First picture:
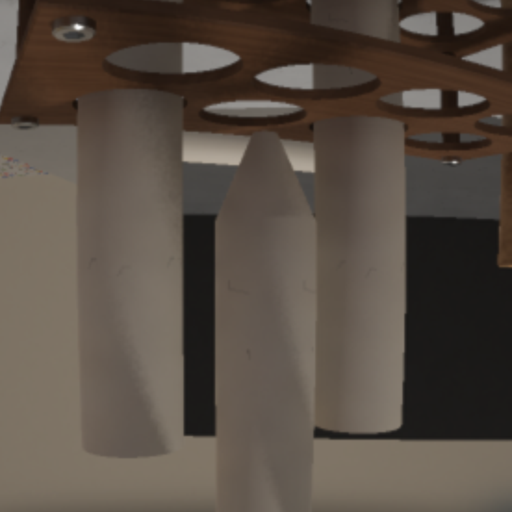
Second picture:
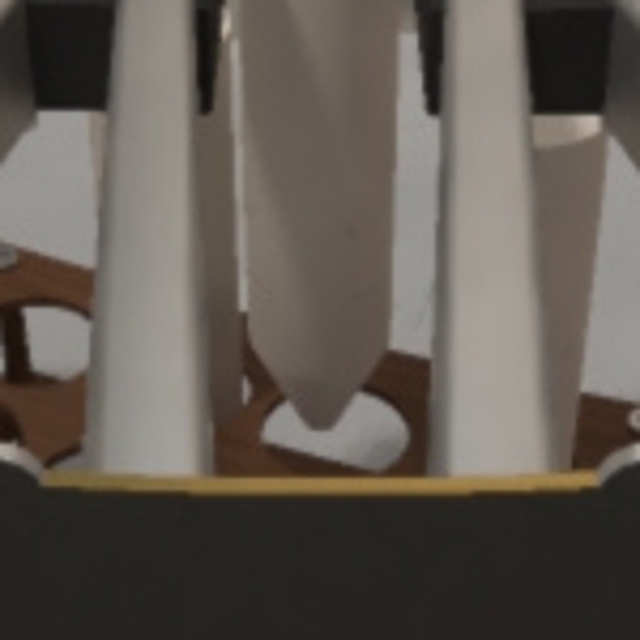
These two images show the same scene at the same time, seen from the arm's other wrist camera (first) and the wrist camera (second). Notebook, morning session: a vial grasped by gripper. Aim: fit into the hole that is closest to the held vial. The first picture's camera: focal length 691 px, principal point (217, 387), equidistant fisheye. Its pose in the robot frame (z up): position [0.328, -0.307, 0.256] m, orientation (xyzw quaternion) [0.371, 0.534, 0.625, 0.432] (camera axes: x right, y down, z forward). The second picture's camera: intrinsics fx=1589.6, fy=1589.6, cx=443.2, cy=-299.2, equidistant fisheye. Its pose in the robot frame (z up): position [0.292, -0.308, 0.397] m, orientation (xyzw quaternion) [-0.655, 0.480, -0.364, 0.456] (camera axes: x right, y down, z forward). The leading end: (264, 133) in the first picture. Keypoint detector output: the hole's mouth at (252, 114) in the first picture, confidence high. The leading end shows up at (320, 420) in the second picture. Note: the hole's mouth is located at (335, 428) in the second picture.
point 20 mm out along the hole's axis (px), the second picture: (335, 333)
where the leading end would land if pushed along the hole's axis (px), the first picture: (264, 111)
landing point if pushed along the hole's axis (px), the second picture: (320, 442)
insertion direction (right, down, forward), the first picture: [0.00, -0.99, -0.15]
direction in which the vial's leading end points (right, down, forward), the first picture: [0.00, -0.99, -0.15]
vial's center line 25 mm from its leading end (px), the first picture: (265, 255)
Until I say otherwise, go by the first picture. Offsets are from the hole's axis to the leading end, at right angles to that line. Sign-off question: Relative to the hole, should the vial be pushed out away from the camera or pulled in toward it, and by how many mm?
Out away from the camera, 2.7 mm
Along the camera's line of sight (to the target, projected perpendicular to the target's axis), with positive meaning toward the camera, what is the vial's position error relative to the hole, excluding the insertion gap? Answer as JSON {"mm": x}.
{"mm": 2.7}
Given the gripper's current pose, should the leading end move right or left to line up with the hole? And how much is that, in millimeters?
2.4 mm left
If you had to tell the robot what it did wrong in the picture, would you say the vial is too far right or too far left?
I'd say it's too far right.
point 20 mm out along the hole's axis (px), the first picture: (253, 208)
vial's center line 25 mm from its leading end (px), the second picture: (319, 295)
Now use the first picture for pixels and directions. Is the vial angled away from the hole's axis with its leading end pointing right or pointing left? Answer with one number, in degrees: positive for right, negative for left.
0
